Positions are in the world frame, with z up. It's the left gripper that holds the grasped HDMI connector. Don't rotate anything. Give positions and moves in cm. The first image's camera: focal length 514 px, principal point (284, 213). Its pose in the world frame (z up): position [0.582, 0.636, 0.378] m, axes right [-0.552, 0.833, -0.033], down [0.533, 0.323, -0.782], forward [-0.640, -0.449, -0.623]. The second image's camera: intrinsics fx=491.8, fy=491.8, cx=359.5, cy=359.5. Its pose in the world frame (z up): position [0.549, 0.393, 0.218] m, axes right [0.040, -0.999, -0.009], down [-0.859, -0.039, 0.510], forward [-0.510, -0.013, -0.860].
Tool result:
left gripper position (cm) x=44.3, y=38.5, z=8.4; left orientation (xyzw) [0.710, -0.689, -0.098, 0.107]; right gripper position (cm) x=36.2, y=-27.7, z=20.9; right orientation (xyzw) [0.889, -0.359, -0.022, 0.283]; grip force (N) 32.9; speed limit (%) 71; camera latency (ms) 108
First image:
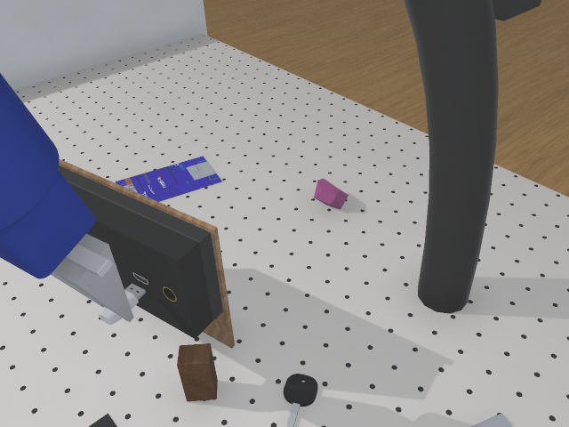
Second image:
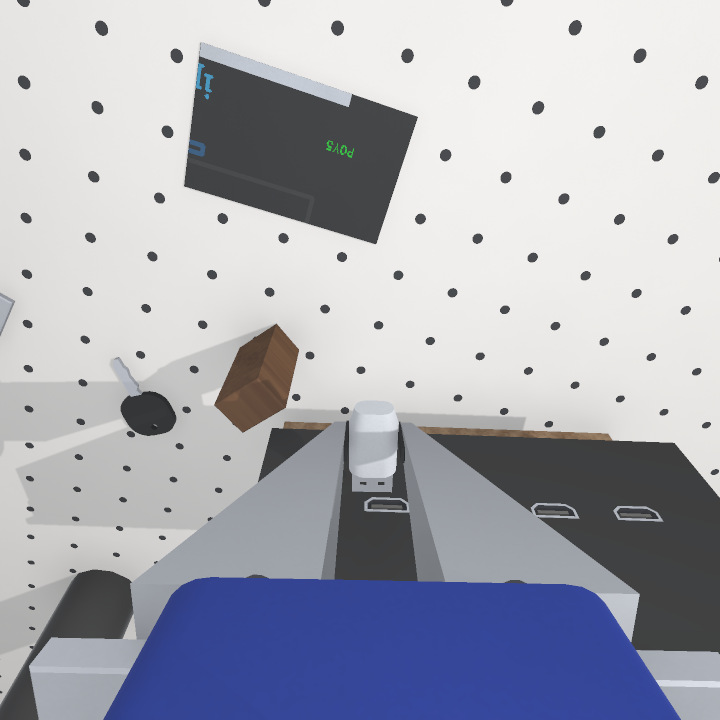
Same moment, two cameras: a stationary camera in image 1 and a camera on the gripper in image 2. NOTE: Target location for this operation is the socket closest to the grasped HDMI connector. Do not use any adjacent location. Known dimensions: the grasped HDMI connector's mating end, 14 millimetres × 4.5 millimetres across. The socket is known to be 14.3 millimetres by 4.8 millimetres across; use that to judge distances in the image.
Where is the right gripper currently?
x=36.2, y=-27.7, z=20.9
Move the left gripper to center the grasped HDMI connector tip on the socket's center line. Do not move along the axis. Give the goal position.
x=44.3, y=37.9, z=8.5
